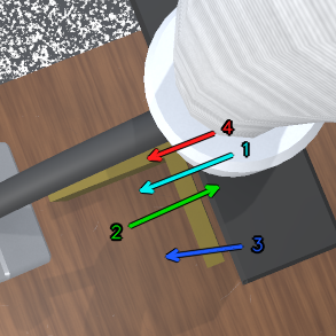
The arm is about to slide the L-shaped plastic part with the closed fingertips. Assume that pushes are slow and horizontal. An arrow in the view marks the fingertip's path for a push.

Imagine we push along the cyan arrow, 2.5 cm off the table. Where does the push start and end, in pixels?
From (231, 155) to (141, 190)

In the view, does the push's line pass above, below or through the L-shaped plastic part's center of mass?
Through it

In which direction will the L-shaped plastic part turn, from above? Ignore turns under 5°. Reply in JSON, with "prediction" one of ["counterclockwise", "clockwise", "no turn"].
{"prediction": "no turn"}
